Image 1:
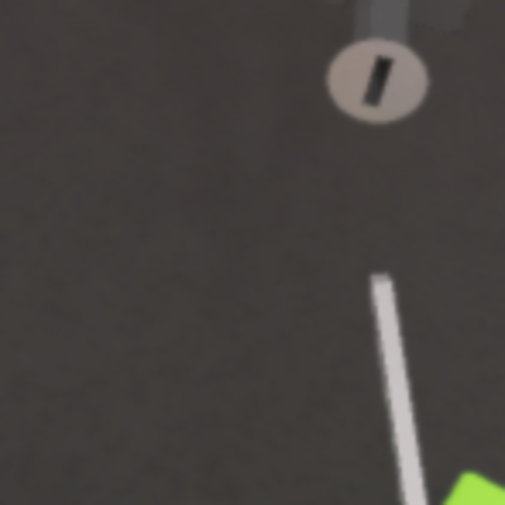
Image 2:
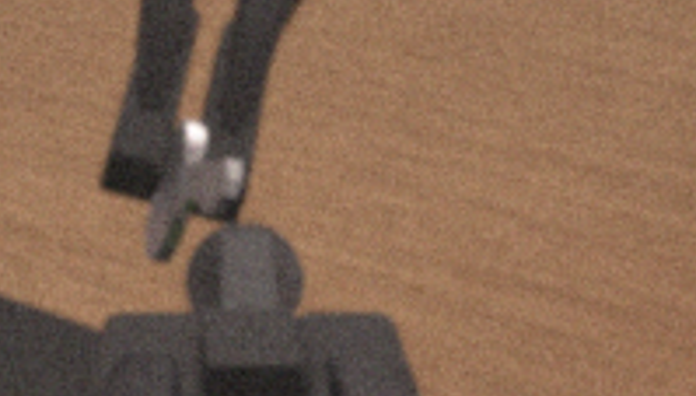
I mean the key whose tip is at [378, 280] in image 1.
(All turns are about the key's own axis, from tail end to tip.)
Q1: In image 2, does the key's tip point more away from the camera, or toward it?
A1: Toward
